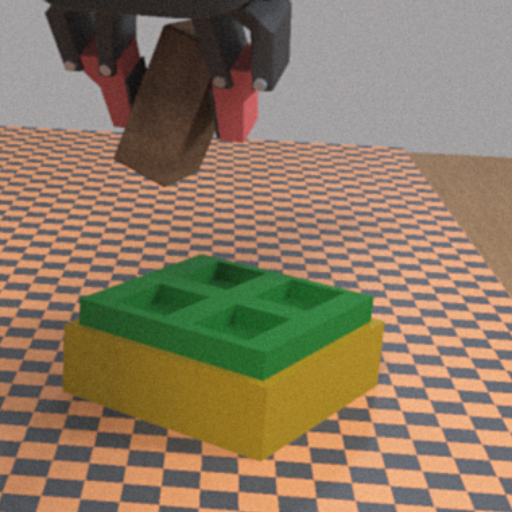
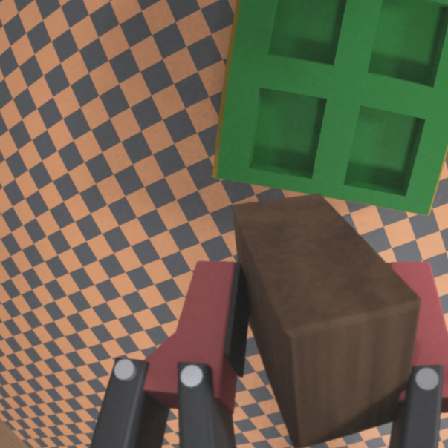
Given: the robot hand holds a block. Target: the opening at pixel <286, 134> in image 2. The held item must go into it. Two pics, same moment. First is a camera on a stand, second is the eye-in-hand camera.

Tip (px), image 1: [156, 167]
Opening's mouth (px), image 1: [162, 299]
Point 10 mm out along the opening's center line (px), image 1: [163, 276]
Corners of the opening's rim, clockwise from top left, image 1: [113, 301], [160, 283], [210, 297], [164, 316]
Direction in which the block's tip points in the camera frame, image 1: [-0.34, 0.82, 0.47]
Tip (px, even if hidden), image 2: [278, 248]
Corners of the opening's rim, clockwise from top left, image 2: [259, 87], [327, 98], [311, 179], [248, 168]
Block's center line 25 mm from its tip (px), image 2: [304, 295]
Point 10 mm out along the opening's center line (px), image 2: [283, 139]
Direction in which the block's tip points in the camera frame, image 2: [-0.34, -0.39, 0.86]
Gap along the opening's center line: 61.4 mm
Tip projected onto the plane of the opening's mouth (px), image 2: [294, 180]
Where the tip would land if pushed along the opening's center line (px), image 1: [148, 313]
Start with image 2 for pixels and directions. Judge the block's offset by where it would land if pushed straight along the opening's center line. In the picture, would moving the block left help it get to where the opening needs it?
Yes
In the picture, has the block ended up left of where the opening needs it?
No
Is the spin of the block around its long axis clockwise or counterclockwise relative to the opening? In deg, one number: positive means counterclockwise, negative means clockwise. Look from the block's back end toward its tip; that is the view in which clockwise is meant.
11
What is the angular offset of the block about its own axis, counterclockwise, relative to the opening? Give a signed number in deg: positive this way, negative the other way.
11
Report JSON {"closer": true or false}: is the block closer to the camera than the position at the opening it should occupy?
{"closer": false}
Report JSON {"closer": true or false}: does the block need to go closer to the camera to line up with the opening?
{"closer": true}
